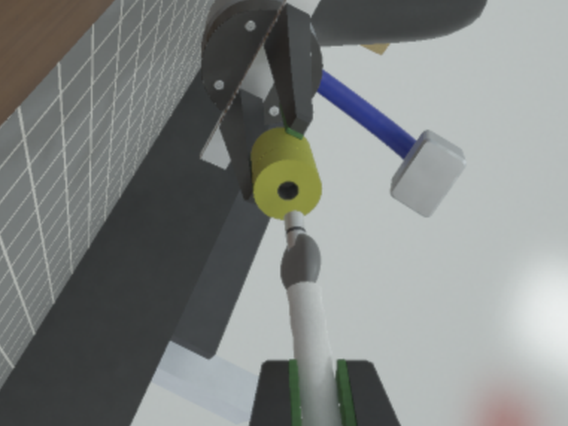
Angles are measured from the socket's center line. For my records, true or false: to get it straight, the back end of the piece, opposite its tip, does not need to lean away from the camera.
True
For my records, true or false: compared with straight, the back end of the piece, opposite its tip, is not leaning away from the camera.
False
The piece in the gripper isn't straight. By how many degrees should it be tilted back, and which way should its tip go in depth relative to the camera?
23.0°, tip away from the camera
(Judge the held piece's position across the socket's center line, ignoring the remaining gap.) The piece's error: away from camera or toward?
Away from the camera.
